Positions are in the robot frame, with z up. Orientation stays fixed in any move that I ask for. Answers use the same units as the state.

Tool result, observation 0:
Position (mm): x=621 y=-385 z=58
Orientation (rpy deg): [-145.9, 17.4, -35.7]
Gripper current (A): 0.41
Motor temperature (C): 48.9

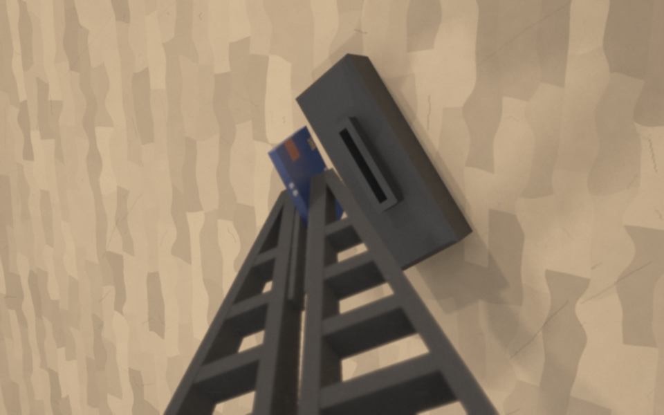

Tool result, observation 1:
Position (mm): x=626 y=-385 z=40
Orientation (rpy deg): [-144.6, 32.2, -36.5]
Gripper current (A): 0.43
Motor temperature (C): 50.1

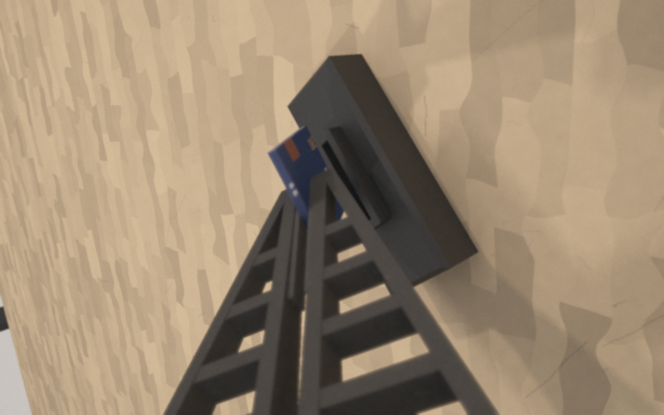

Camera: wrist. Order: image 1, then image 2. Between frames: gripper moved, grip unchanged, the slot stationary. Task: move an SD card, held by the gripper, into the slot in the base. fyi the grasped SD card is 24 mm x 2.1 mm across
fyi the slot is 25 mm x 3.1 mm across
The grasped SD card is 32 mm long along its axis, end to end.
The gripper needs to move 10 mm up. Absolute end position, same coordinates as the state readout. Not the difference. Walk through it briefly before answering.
Now at x=626 y=-385 z=40
Move by x=0 y=0 z=10
x: 626 + 0 = 626
y: -385 + 0 = -385
z: 40 + 10 = 50
Answer: x=626 y=-385 z=50
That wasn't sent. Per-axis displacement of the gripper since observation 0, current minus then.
x=5 y=0 z=-18
